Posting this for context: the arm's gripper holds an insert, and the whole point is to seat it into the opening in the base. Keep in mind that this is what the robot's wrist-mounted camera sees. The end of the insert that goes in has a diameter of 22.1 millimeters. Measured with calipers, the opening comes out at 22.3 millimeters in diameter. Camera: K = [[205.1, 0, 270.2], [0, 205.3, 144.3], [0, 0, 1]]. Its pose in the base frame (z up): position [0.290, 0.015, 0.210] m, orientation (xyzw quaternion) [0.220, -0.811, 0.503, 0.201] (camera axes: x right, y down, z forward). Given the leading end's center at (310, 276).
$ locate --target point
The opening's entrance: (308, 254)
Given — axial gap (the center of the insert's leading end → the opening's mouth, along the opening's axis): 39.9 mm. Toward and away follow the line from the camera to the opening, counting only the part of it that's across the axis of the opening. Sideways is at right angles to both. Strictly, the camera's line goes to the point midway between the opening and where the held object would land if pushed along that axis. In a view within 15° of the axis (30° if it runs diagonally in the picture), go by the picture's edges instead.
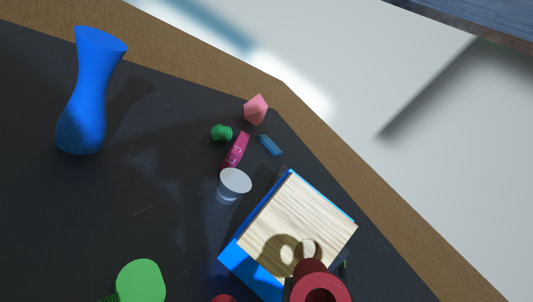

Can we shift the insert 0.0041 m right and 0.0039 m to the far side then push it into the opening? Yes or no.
Yes. It's already straight, so go ahead.

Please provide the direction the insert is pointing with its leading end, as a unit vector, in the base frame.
[-0.19, -0.85, -0.49]

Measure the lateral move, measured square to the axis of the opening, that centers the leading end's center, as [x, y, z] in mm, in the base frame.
[-5.5, 0.2, 1.6]

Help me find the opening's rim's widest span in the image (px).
30 px

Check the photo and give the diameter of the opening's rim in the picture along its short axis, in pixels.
28 px

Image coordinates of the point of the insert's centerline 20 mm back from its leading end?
(317, 296)

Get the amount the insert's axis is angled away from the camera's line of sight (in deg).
26.5 deg

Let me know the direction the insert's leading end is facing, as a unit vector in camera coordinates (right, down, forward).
[0.02, 0.13, 0.99]

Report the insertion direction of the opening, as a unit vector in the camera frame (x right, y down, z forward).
[0.01, 0.13, 0.99]

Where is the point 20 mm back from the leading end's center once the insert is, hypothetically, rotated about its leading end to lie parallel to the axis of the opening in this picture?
(318, 296)

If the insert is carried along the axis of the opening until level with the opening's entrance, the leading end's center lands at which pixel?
(301, 251)

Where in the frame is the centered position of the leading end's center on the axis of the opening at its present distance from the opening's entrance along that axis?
(319, 280)
